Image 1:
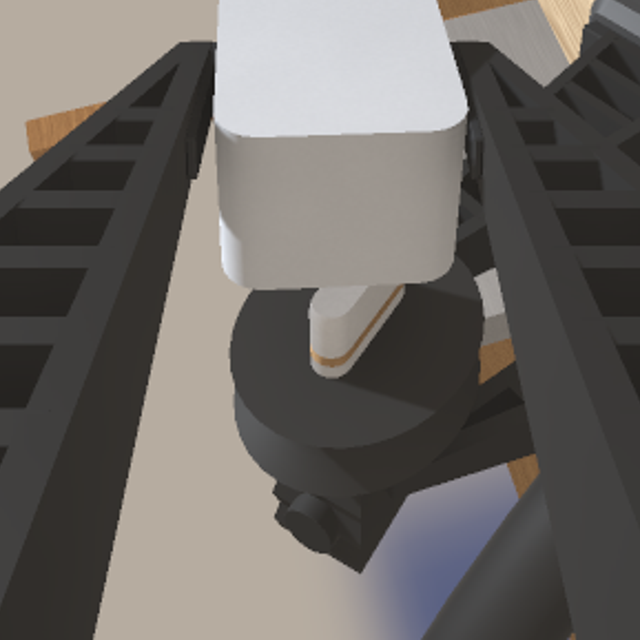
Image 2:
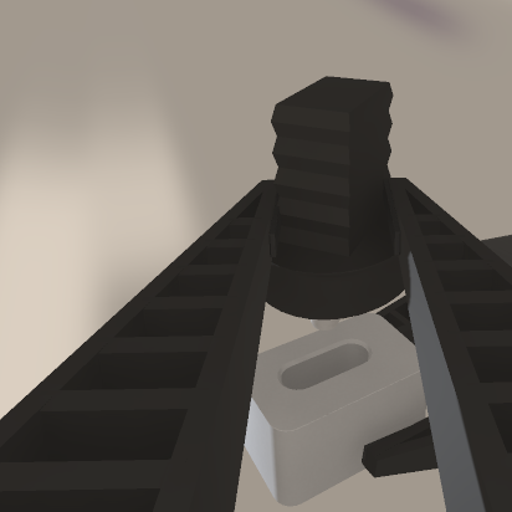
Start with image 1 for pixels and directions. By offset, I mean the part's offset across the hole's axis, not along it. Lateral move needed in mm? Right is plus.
-7.0 mm

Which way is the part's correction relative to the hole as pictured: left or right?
Left
